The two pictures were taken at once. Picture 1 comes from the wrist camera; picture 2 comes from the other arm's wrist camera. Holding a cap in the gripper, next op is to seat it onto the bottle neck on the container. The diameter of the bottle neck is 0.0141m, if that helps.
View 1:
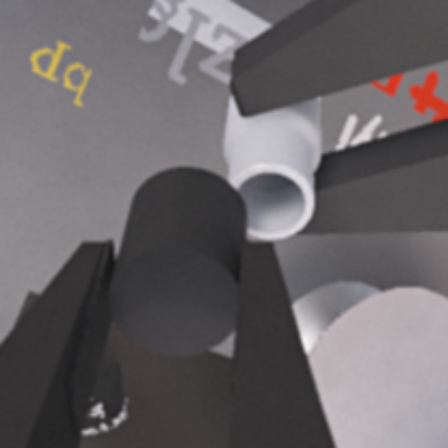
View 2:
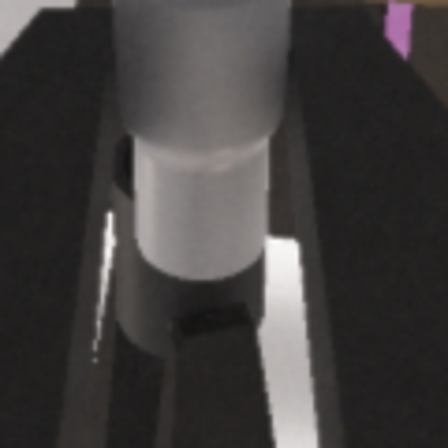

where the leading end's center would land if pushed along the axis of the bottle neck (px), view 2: (189, 158)
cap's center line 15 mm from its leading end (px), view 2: (190, 256)
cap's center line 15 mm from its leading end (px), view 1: (180, 270)
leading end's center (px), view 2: (189, 160)
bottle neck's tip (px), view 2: (201, 235)
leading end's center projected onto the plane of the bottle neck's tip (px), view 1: (189, 216)
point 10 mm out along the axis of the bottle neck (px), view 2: (201, 302)
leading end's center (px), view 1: (189, 217)
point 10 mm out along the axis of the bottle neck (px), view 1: (268, 237)
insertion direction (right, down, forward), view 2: [0.00, -0.87, -0.49]
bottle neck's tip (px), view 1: (269, 203)
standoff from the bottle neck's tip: 0.3 mm

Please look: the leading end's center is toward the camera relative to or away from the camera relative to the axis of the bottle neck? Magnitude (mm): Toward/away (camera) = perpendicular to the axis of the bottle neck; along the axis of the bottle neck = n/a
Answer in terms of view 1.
4.2 mm away

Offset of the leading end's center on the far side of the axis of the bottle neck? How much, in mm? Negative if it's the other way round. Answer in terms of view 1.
4.2

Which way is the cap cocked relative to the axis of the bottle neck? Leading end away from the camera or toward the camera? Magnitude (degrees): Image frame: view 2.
1° away

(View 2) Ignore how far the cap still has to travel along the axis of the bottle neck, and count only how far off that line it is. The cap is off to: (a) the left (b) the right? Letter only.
a
